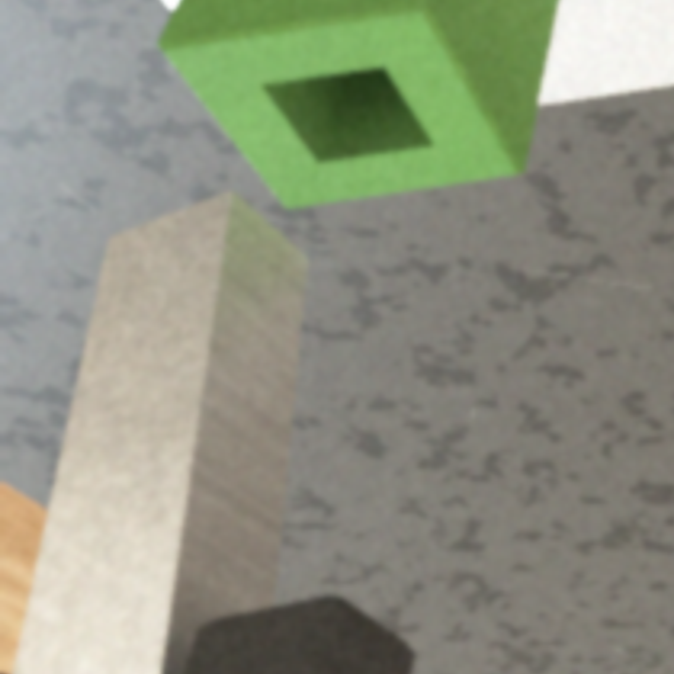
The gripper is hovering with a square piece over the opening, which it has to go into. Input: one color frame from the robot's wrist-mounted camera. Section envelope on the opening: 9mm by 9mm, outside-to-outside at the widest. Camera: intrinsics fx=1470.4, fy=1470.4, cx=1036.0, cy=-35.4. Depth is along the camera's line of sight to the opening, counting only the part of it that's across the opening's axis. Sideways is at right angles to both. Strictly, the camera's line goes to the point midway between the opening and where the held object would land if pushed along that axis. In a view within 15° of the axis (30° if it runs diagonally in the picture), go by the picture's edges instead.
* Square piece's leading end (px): [212, 246]
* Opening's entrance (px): [350, 116]
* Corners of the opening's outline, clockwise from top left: [260, 84], [384, 66], [435, 145], [318, 163]
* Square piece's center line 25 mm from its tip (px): [157, 595]
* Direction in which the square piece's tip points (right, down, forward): [-0.27, -0.65, 0.71]
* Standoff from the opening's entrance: 10.5 mm
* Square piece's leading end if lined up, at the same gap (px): [312, 232]
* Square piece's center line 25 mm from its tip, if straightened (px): [70, 613]
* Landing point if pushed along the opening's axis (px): [257, 129]
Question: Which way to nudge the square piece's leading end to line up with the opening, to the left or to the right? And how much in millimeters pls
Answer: Right, 5.6 mm
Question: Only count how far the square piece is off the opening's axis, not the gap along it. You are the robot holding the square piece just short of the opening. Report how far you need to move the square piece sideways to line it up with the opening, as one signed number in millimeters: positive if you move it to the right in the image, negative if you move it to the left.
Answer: +5.6 mm
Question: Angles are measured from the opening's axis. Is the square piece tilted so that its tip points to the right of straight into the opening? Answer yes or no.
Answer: no
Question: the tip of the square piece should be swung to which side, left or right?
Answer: right
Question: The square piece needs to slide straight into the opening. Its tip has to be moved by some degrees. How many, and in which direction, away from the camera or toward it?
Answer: 6 degrees, toward the camera.
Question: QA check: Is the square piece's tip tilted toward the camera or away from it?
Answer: The tip is tilted 6° away from the camera.
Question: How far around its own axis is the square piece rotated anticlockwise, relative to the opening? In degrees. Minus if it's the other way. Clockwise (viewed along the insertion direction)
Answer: 7
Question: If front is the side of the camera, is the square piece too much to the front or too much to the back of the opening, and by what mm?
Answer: Too much to the back, 4.0 mm.
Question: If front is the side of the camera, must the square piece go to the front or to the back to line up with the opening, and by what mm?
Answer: To the front, 4.0 mm.
